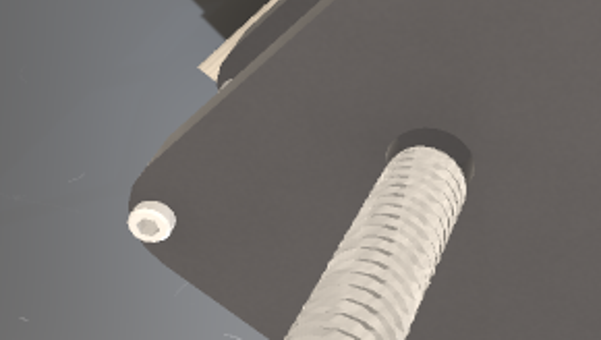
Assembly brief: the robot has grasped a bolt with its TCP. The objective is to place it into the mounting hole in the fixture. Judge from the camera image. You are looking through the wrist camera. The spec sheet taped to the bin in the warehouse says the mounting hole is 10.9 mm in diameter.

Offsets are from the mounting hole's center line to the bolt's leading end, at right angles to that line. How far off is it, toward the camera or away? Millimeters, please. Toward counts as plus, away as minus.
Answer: +1.3 mm

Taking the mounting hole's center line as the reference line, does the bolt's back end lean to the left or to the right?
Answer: Left

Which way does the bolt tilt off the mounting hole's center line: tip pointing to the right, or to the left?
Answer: Right

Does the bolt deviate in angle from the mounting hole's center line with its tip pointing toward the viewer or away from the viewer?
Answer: Away

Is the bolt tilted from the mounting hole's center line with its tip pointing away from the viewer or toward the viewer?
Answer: Away
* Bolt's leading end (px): [426, 181]
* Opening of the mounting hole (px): [429, 164]
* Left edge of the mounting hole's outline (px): [386, 153]
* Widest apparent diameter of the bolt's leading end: 82 px
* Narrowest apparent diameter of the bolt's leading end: 69 px
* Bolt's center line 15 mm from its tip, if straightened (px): [396, 292]
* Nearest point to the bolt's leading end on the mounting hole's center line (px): [422, 189]
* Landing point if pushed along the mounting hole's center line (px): [433, 156]
